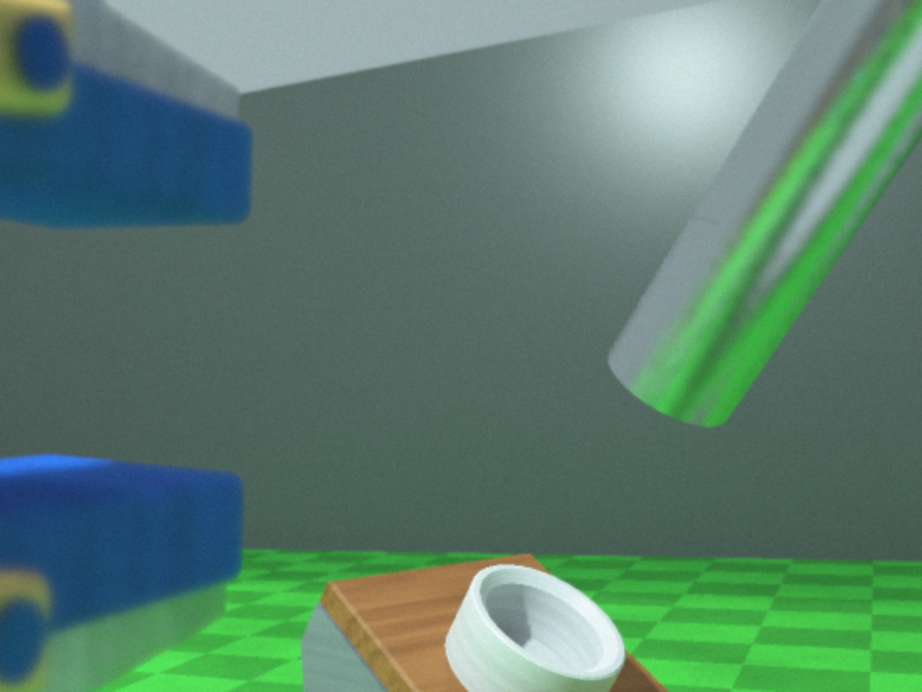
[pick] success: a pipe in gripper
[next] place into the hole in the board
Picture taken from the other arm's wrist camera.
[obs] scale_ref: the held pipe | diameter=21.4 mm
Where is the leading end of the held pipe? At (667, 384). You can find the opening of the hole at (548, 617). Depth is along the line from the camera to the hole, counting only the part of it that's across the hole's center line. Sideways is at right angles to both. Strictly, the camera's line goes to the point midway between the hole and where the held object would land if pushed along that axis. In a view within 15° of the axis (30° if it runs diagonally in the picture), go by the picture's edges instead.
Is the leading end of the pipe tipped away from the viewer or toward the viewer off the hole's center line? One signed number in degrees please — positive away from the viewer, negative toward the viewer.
4
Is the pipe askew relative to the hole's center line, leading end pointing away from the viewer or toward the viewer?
Away
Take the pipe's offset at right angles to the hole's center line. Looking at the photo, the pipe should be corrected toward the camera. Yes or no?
Yes
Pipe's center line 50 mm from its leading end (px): (830, 132)
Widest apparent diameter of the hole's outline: 131 px
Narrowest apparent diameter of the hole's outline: 64 px
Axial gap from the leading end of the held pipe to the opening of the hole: 50.5 mm
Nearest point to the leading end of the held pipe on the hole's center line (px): (663, 390)
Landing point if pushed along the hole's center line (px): (553, 608)
